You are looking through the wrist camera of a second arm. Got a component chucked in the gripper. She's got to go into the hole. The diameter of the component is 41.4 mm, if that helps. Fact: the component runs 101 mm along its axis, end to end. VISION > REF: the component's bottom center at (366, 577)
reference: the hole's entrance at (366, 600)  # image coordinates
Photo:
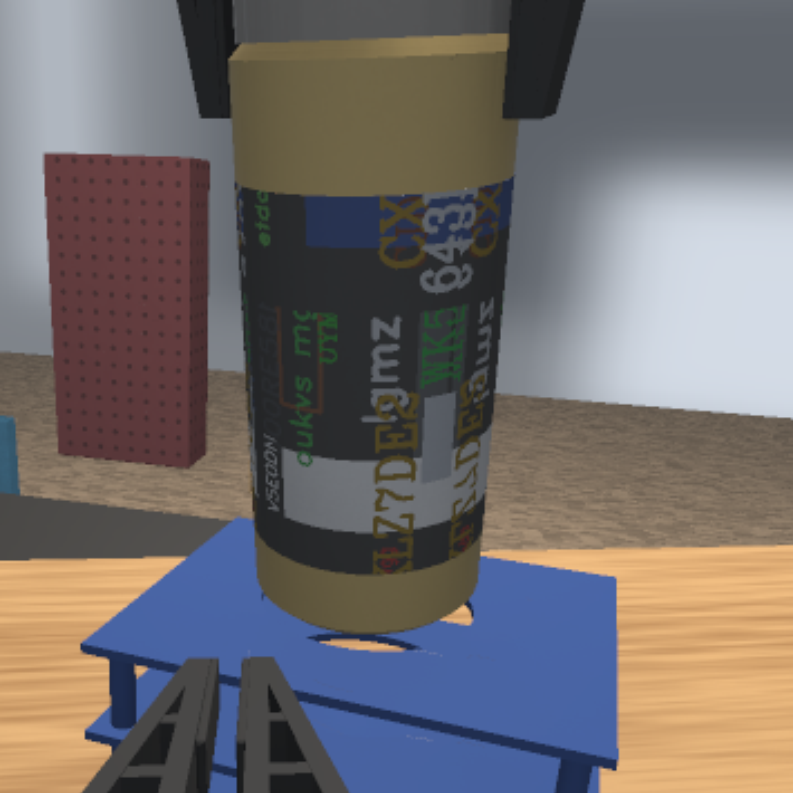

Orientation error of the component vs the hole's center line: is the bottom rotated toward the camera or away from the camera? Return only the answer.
away
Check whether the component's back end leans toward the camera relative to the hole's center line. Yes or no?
yes
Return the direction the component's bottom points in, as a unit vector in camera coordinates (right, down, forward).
[0.03, 0.87, 0.49]
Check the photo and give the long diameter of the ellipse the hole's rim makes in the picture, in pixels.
212 px
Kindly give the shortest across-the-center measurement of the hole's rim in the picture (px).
89 px
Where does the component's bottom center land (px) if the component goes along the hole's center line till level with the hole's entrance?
(361, 634)
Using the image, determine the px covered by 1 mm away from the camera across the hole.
2.0
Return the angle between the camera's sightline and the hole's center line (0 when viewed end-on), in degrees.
65 degrees
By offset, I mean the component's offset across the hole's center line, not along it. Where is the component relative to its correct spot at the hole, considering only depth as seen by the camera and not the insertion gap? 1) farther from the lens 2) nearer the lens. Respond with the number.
2
